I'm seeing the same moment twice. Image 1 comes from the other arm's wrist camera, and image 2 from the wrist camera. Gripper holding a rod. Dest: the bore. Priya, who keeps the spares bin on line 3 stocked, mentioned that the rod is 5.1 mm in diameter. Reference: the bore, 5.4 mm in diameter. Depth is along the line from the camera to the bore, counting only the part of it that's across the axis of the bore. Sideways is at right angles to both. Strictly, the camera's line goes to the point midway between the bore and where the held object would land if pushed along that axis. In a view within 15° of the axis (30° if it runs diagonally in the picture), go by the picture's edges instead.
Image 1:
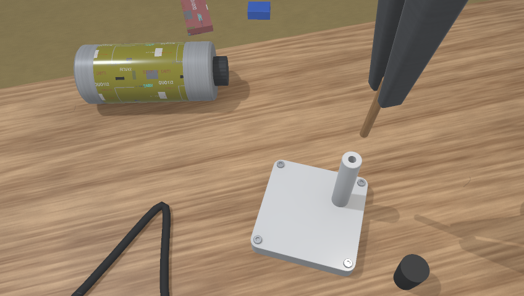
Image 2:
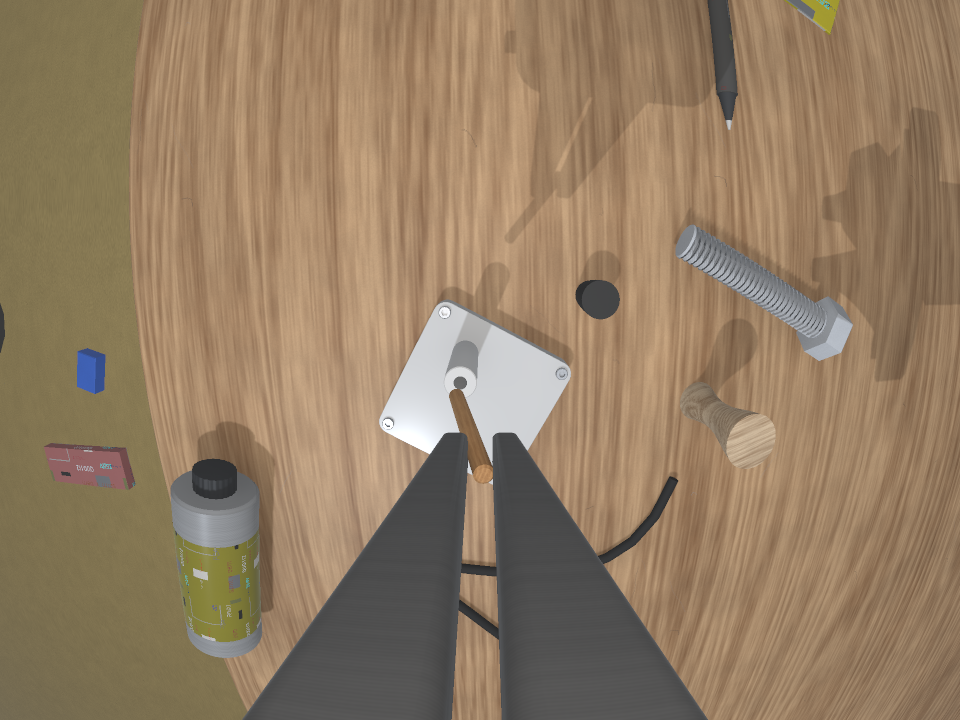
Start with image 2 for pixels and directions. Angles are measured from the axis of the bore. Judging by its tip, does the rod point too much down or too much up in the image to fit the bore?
up
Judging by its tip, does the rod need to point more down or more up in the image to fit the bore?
down
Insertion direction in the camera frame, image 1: [0.02, 0.56, 0.83]
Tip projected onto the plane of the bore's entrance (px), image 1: (356, 158)
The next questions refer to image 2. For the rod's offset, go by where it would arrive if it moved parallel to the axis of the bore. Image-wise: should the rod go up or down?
Down
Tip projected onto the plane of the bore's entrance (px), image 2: (459, 376)
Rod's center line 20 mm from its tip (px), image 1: (370, 118)
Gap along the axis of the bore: 2.69 cm
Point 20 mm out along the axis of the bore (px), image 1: (357, 142)
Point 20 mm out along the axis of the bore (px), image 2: (457, 397)
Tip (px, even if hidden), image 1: (363, 134)
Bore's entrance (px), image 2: (460, 382)
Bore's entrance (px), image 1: (352, 159)
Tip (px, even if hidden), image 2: (456, 395)
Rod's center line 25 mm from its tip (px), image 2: (465, 422)
